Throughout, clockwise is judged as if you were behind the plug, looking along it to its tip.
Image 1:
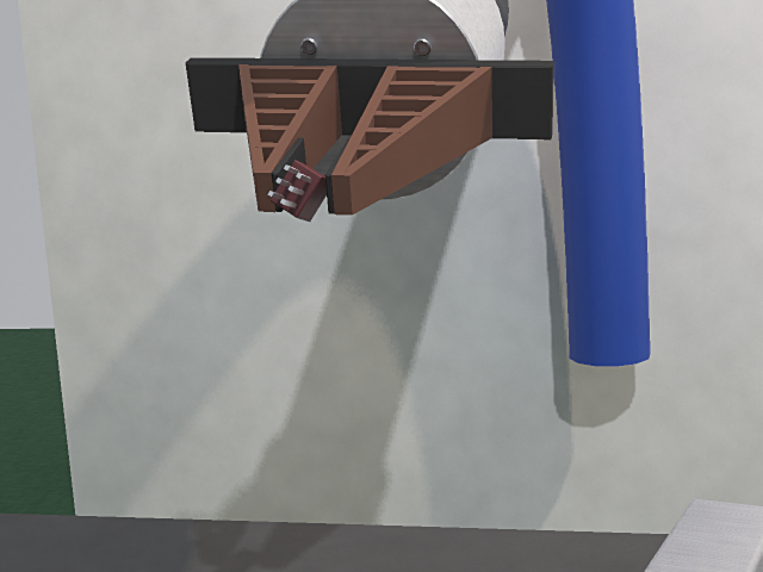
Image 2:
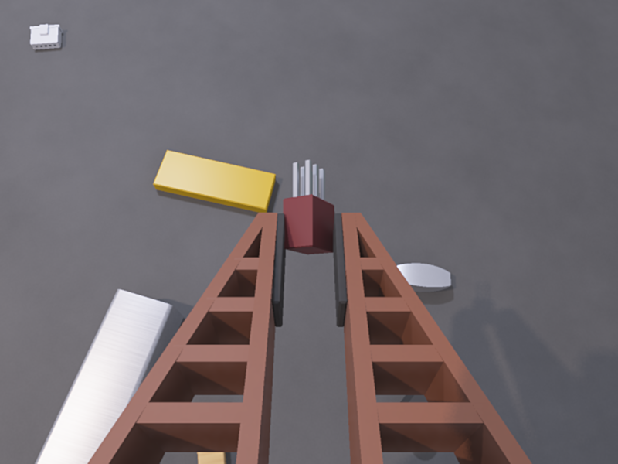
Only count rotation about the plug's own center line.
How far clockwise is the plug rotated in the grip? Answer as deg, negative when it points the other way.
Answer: -30
